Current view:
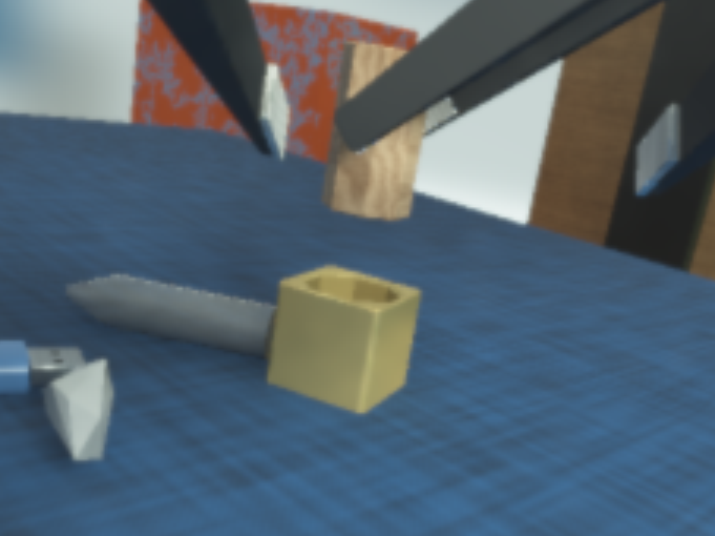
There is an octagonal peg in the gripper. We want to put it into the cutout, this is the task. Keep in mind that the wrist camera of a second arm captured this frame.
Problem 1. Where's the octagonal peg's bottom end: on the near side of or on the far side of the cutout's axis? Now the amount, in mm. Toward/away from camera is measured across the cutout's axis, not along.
Can't tell exactly from this view: probably between 11.0 mm to the near side and 3.0 mm to the far side. I'd look again from closer, or from another side.

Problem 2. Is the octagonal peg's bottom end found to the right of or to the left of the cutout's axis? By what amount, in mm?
0.1 mm left

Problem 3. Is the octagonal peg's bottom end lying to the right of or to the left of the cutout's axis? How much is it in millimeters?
0.1 mm left

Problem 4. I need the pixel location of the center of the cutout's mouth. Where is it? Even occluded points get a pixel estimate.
(353, 286)

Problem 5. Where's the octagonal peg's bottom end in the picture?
(364, 210)

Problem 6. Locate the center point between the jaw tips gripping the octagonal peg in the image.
(366, 135)

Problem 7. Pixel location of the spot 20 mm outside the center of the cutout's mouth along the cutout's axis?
(365, 210)

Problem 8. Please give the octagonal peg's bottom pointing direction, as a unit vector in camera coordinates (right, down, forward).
[-0.17, 0.94, 0.29]

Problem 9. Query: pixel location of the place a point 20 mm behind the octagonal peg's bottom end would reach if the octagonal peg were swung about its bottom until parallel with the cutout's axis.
(377, 130)

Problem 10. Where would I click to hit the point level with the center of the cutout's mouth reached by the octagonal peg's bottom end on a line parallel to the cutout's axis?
(352, 286)

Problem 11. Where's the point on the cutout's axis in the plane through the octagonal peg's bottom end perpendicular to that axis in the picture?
(365, 210)
